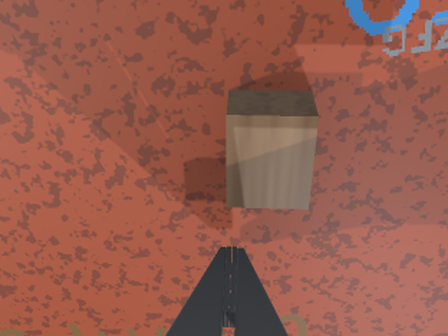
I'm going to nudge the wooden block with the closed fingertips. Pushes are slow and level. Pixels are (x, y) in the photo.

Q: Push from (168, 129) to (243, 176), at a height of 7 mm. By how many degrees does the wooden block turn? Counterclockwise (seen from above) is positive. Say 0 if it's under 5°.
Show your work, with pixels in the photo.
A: In the photo, it goes mostly right.
The center of mass is at (268, 149).
The push's line passes below the center of mass.
Pushing right, below the center of mass, turns it counterclockwise.
Answer: 30
